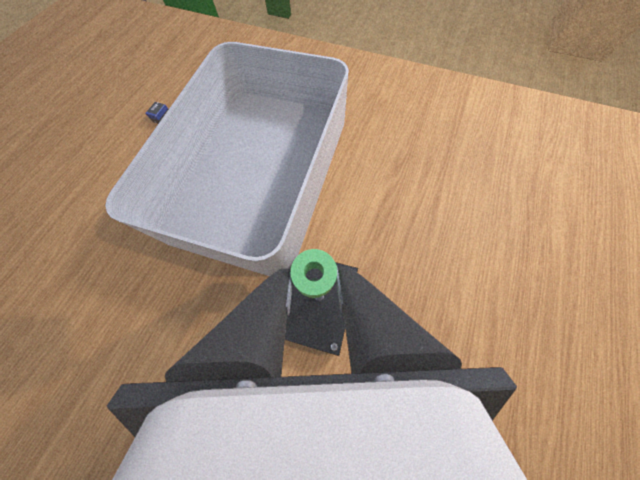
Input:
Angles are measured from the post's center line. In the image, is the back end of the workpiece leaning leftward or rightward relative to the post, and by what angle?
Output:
Rightward, 2.8°

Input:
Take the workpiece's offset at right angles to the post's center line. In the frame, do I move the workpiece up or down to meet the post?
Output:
down

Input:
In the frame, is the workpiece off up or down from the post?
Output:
up
